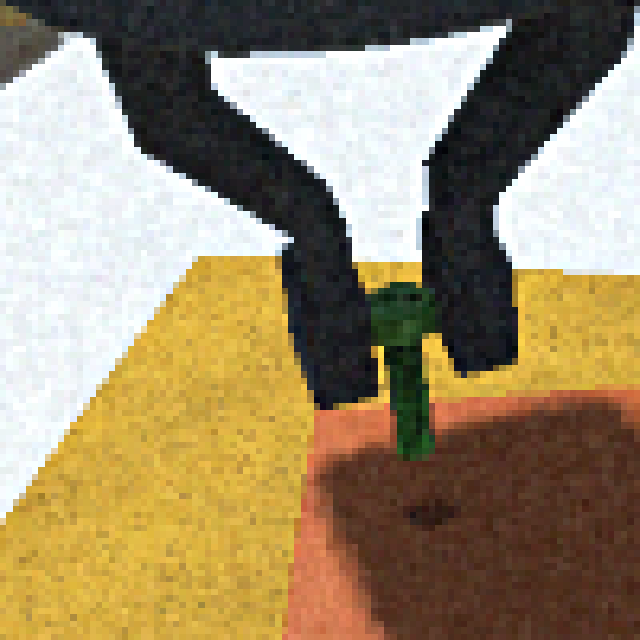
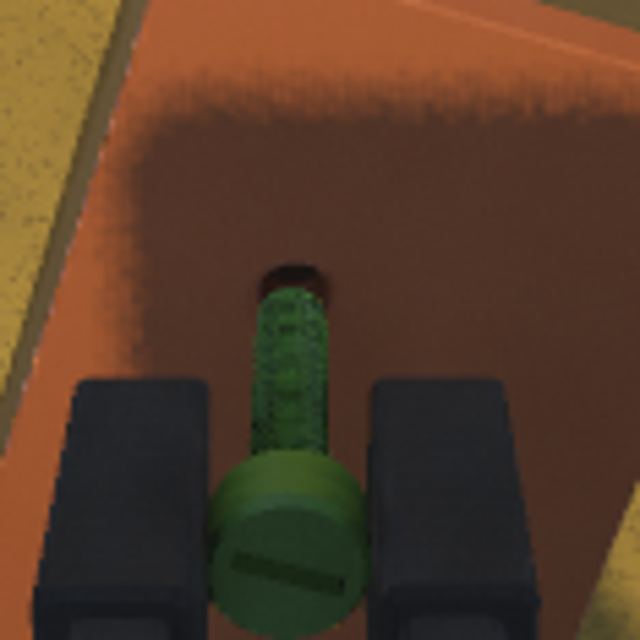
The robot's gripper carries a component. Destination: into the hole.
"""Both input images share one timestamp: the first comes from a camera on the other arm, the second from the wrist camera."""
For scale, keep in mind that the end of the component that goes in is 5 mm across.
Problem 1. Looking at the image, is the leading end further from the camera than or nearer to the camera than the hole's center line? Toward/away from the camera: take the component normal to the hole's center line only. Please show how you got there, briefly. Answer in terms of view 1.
View 1: leading end at (416, 449), hole at (431, 509)
View 2: leading end at (291, 317), hole at (293, 303)
Let g be the gap along the axis, d the offset away from view 1's camera, and s the offset to the right in view 1
s ≈ -0.8 mm
In view 1 it looks 7.8 mm out along the axis: 0.81 g + 0.59 d = 7.8
In view 2 it looks 0.9 mm out along the axis: 0.57 g - 0.81 d + 0.14 s = 0.9
Solving: g = 7.0 mm, d = 3.7 mm
So: Further
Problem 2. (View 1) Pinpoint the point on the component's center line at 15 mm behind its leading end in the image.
(403, 349)
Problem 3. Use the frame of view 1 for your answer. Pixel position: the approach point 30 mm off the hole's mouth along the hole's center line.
(404, 308)
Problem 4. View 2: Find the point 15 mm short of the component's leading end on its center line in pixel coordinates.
(289, 476)
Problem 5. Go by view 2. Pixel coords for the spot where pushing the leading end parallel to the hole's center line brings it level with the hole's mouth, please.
(292, 257)
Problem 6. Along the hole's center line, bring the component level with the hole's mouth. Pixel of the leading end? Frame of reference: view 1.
(422, 494)
